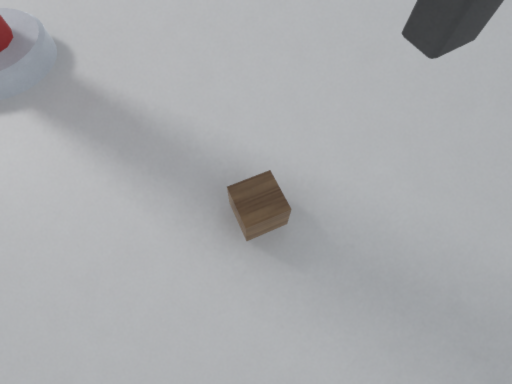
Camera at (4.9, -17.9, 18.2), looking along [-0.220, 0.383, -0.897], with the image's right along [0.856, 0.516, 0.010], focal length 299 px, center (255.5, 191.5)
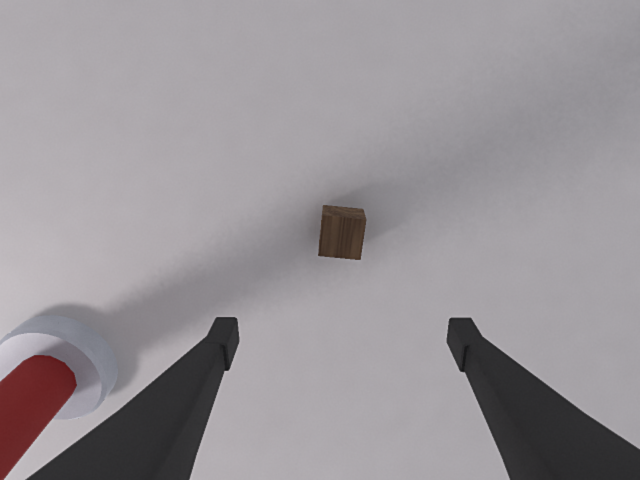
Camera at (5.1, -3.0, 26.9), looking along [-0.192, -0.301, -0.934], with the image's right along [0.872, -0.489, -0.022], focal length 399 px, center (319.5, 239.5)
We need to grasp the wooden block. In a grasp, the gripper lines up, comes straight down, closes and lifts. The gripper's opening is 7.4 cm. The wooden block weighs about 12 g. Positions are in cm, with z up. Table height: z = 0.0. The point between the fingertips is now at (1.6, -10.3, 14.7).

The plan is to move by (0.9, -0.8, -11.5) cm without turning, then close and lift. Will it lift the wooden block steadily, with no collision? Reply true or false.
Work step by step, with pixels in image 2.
Open fingertips: (295, 229) and (414, 229)
Their height above the table: 3.2 cm
Way in: clear.
Between the pads: nothing. They close 0.8 cm short of it.
Answer: false
